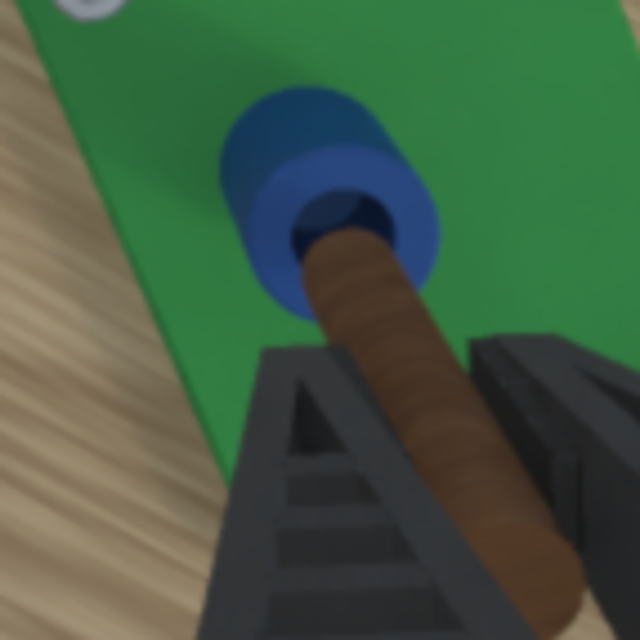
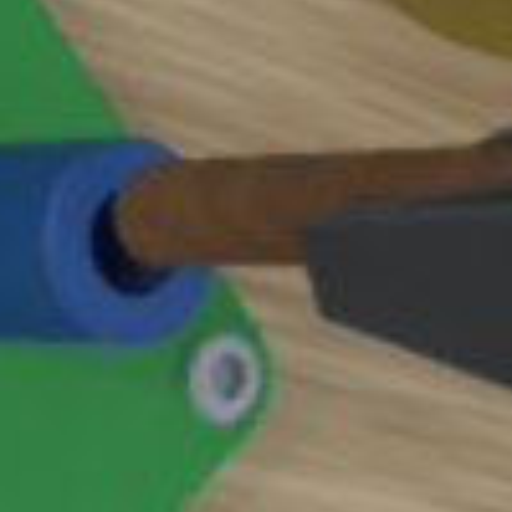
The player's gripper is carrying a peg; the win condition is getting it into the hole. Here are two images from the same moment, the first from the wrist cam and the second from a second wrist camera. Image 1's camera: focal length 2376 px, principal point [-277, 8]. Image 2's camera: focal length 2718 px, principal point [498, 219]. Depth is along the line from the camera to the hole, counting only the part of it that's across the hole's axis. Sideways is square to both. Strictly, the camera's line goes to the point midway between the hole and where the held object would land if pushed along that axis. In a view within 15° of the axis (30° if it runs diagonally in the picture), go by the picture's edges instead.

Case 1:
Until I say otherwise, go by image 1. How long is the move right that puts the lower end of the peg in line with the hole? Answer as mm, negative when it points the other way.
0.7
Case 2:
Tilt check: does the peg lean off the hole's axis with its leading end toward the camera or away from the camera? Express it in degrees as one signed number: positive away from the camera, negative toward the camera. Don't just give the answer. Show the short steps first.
If it were straight, the peg would be seen about 19° from end-on
It's seen about 19° from end-on
Its rear end leans 19 - 19 = 0°
=> 0
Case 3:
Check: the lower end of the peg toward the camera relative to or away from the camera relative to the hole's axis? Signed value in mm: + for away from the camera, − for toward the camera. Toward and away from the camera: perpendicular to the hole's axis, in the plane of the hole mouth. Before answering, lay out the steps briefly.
Image 1: leading end at [350, 275], hole at [343, 238]
Image 2: leading end at [158, 213], hole at [136, 240]
Let g be the gap along the axis, d the offset away from image 1's camera, and s the offset to the right in image 1
s ≈ -0.7 mm
In image 1 it looks 2.2 mm out along the axis: 0.32 g + 0.95 d + 0.01 s = 2.2
In image 2 it looks 1.3 mm out along the axis: 0.59 g - 0.56 d - 0.58 s = 1.3
Solving: g = 2.8 mm, d = 1.4 mm
=> 1.4
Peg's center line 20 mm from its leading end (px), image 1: [408, 387]
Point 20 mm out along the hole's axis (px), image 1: [400, 342]
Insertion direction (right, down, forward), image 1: [0.10, -0.19, 0.98]
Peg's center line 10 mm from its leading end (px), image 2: [270, 210]
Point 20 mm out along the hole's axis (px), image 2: [364, 238]
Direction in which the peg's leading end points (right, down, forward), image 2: [-0.69, 0.01, 0.72]
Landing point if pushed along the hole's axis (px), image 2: [129, 213]
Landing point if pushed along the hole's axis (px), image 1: [343, 262]
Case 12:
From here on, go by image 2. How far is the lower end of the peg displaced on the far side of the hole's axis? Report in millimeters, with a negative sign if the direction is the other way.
-0.5
